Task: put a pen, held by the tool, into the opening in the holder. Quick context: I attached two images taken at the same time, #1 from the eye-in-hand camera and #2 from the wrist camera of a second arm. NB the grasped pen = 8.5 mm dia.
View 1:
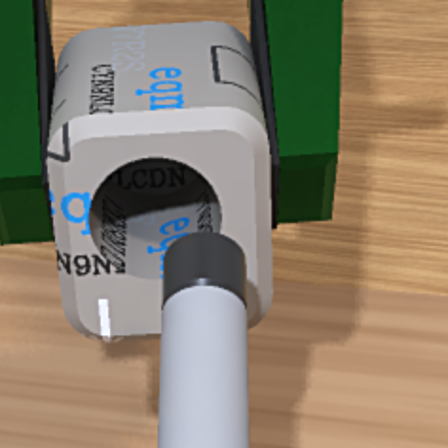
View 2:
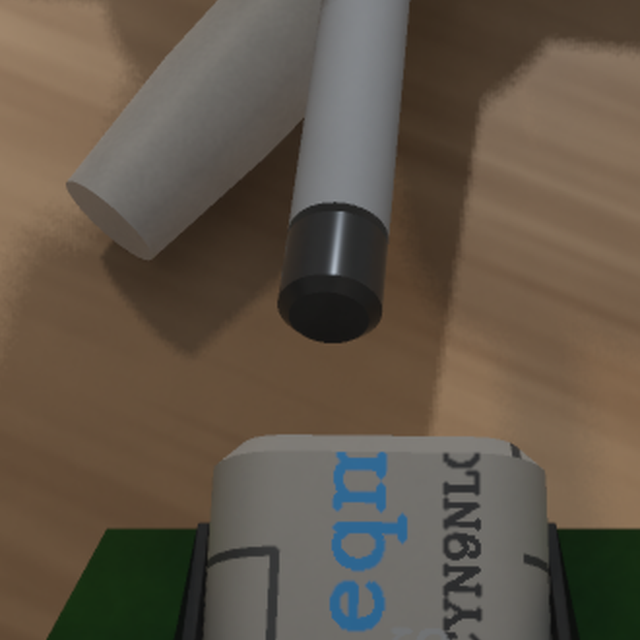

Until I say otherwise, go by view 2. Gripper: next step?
Tilt the pen's rear end 3° left and 16° towards the camera, pivoting on its leading end. Shift the pen 5.1 mm right. Then slide it straight in.
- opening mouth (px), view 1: (155, 219)
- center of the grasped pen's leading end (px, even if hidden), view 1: (204, 256)
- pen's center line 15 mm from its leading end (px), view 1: (204, 362)
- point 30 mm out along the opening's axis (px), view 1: (158, 360)
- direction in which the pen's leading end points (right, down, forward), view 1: [0.02, -0.77, 0.64]
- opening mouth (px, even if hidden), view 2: (390, 479)
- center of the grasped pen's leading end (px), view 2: (328, 318)
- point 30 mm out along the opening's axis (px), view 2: (394, 142)
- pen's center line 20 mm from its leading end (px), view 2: (349, 143)
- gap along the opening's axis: 12.7 mm
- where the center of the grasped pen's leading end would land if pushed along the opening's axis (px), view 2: (323, 471)
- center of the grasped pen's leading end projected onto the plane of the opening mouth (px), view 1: (200, 202)
